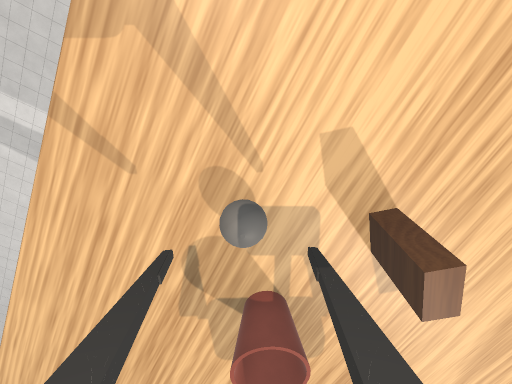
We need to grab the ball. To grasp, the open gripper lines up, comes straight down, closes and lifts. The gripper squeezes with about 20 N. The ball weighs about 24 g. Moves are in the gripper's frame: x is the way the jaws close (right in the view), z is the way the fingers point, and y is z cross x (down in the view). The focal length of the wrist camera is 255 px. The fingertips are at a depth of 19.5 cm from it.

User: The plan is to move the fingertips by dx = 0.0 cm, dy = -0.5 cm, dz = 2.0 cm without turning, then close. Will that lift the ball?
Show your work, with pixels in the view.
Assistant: Open fingertips: [179, 233] and [303, 231]
Their height above the table: 3.6 cm
Way in: clear.
The fingers overlap it by 0.7 cm from their tips.
They meet a corner or a slope.
That's too steep for friction to hold.
Answer: No
